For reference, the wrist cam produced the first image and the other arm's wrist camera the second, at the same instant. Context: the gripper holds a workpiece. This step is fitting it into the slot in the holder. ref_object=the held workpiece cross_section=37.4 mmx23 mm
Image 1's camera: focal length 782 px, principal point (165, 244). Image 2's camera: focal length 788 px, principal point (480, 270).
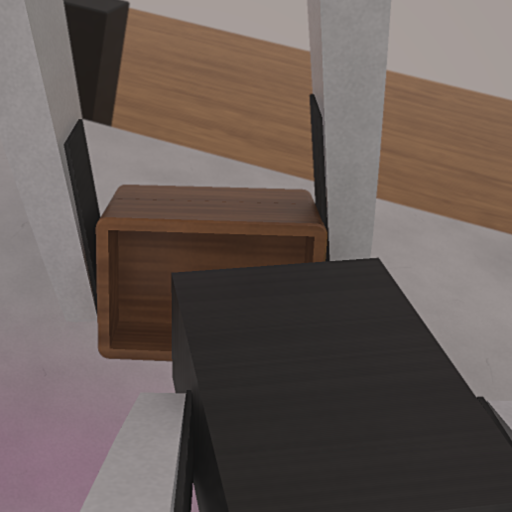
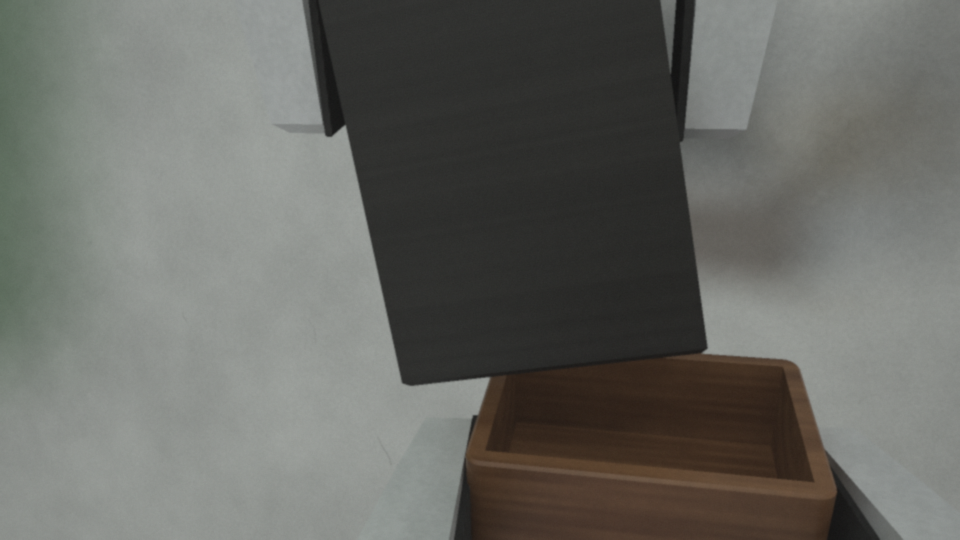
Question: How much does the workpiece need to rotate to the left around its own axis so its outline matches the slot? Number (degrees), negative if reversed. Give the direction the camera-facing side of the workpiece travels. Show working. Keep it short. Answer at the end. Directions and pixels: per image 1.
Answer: Across its tip, its midline runs from (175, 323) to (365, 308)
Matched to the slot, that would run from (175, 321) to (365, 310)
So it's rolled about 1° to the left
Answer: -1

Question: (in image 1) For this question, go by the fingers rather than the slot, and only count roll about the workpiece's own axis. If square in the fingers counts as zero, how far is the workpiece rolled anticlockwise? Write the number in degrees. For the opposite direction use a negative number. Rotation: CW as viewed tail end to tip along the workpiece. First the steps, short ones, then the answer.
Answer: Across its tip, its midline runs from (175, 323) to (365, 308)
Square in the fingers, that would run from (175, 325) to (365, 306)
So it's rolled about 1° clockwise
Answer: -1

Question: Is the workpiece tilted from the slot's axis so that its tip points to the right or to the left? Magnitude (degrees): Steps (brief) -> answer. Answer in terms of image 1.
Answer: Tip at (271, 316)
30 mm back along its center line: (318, 429)
If it were straight, that would be at (282, 393)
The difference has a component of 36.4 px to the right
At about 6.76 px/mm, that's 36.4 / 6.76 = 5.4 mm
Its tail end leans asin(5.4 / 30) = 10° that way, so its tip points to the left
Answer: Left, 10°

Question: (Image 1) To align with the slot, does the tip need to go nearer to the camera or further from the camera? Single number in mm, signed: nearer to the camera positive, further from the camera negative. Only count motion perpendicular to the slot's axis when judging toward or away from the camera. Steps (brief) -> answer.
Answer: Image 1: tip at (271, 316), slot at (208, 294)
Image 2: tip at (558, 342), slot at (644, 405)
Let g be the gap along the axis, d the offset away from image 1's camera, and s the offset to the right in image 1
s ≈ 11.8 mm
In image 1 it looks 3.1 mm out along the axis: 0.36 g + 0.93 d - 0.1 s = 3.1
In image 2 it looks 7.2 mm out along the axis: 0.82 g + 0.58 d - 0.06 s = 7.2
Solving: g = 8.8 mm, d = 1.2 mm
Answer: 1.2

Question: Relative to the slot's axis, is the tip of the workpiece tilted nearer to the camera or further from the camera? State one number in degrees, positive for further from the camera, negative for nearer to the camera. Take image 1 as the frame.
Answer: -13

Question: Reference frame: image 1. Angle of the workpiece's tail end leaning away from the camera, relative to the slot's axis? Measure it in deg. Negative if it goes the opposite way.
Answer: 13
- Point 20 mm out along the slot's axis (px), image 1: (205, 336)
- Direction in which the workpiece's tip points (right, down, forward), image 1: [-0.12, -0.49, 0.86]
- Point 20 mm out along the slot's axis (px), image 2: (653, 274)
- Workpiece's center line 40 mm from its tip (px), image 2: (505, 38)
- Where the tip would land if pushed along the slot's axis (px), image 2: (557, 396)
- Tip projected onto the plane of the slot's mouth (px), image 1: (269, 298)

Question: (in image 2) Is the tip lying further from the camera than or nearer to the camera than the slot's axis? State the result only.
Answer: Further

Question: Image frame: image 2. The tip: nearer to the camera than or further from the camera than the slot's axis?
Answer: Further
